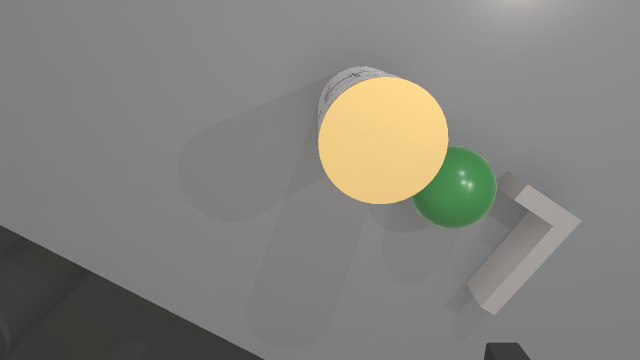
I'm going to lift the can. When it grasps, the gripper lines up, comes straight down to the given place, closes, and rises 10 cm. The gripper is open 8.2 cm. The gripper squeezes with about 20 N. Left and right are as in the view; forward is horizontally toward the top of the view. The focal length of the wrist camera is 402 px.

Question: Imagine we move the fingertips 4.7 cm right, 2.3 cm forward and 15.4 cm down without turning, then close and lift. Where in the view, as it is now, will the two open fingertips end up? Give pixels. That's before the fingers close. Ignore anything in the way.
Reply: (327, 135) and (466, 135)

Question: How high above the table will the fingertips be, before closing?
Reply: 8.8 cm

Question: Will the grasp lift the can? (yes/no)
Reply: no
